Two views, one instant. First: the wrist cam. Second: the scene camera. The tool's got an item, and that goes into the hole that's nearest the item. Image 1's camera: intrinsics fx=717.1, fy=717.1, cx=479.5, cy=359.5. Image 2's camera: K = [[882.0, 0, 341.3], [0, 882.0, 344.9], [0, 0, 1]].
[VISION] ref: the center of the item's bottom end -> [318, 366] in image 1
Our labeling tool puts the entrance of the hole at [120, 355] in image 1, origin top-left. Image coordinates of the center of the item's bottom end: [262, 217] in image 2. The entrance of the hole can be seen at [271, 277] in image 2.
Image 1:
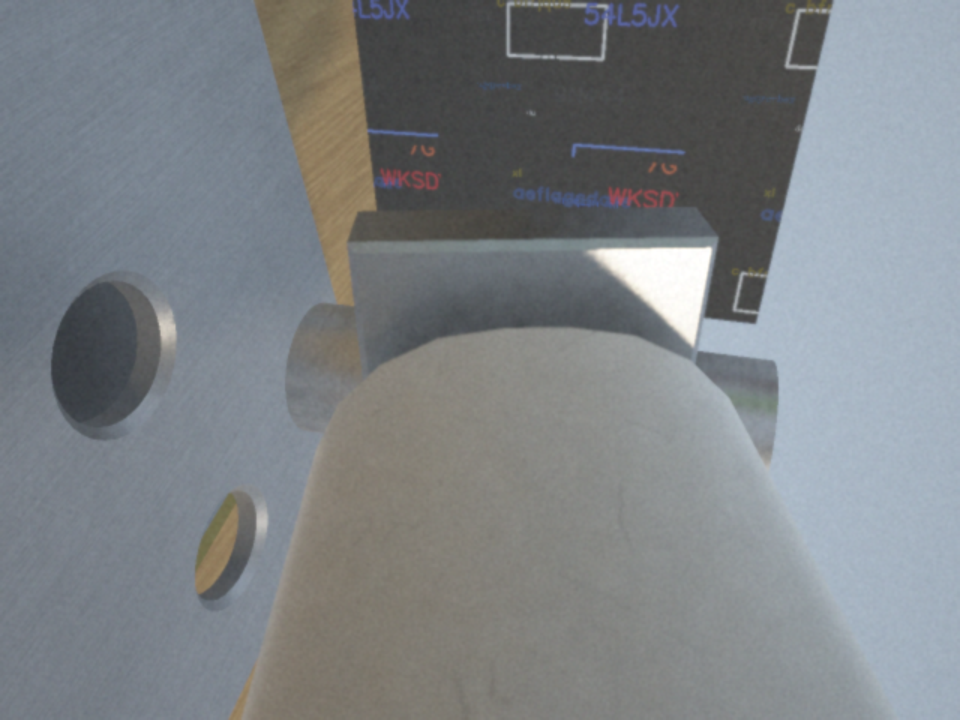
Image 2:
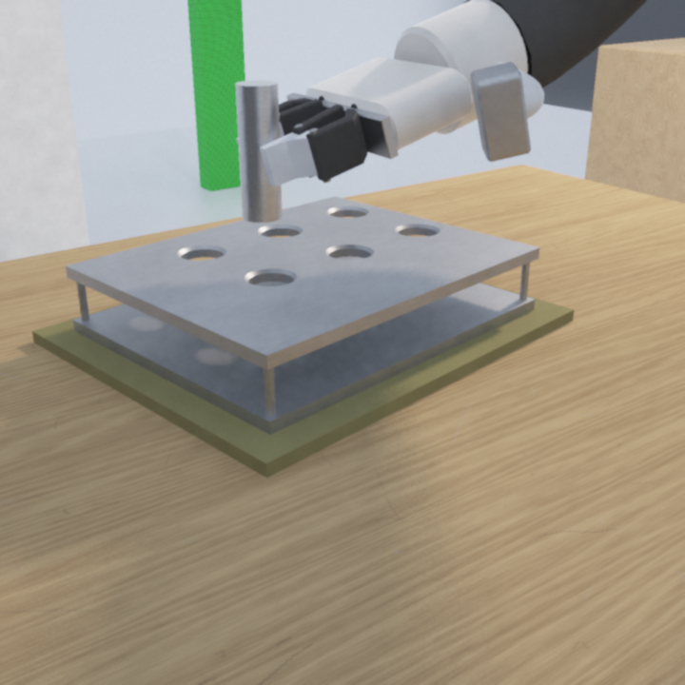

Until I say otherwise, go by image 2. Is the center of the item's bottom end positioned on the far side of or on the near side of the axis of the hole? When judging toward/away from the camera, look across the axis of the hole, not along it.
near side
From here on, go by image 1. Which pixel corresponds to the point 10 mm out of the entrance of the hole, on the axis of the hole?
[169, 363]
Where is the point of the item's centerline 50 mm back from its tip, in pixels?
[611, 411]
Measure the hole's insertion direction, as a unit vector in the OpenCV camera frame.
[-0.96, -0.14, 0.23]
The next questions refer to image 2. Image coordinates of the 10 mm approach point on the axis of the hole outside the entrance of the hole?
[270, 260]
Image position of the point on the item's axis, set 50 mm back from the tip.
[258, 126]
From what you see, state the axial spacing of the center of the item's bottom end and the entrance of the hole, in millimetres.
37 mm
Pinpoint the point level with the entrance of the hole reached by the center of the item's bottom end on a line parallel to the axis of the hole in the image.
[264, 279]
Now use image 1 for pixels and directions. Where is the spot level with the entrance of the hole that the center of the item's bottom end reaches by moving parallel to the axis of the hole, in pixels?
[135, 339]
